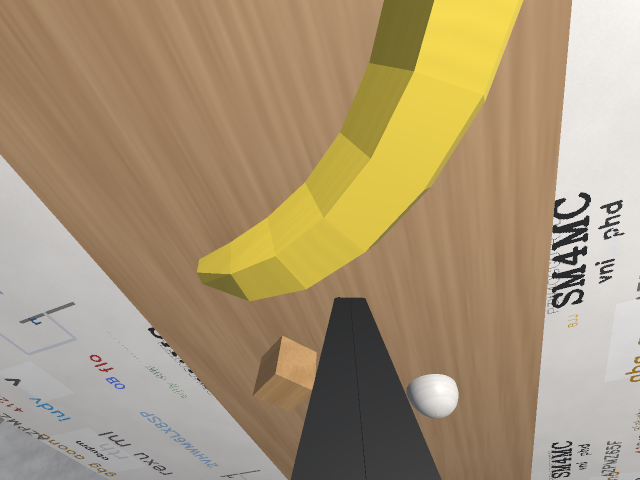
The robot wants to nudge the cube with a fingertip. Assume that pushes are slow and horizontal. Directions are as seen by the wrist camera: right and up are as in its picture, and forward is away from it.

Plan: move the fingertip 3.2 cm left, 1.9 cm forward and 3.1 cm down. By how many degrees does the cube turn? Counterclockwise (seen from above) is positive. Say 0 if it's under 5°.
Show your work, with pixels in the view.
The push goes from (349, 305) to (285, 354).
In the view, it goes mostly left.
The center of mass is at (286, 372). Projected to the push's height, it's at (287, 366).
The push's line passes above the center of mass.
Pushing left, above the center of mass, turns it counterclockwise.
Answer: 37

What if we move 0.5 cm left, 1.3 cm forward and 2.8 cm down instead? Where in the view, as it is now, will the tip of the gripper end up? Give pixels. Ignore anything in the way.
(336, 352)

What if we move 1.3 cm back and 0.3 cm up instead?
(352, 304)

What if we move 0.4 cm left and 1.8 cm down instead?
(340, 344)

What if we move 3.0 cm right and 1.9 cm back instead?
(429, 316)
